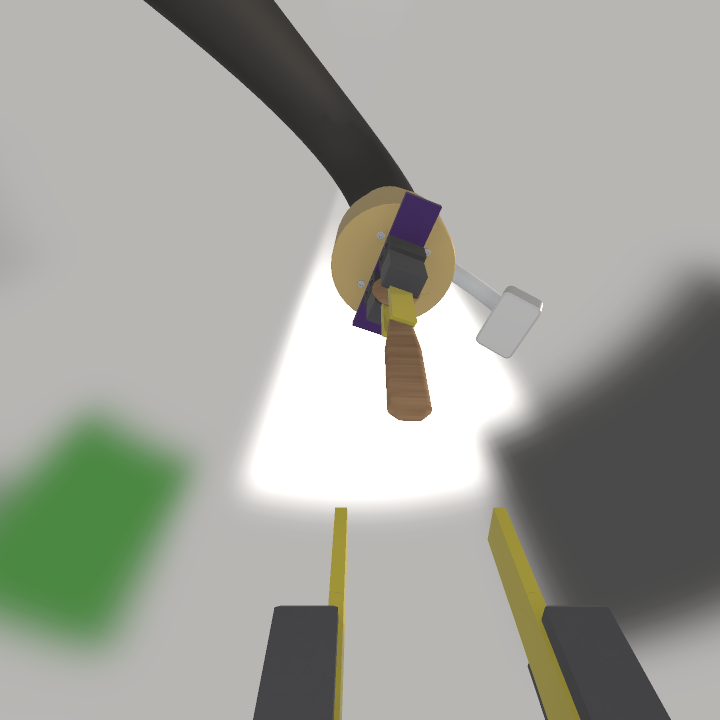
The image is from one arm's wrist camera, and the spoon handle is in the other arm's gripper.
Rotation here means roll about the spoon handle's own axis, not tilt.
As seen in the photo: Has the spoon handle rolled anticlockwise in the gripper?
yes

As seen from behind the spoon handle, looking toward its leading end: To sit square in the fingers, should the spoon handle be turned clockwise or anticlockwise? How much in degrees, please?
anticlockwise, 19°

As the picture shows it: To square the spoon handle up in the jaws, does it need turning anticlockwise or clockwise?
clockwise

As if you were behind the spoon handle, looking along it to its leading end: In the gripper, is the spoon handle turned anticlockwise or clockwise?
clockwise
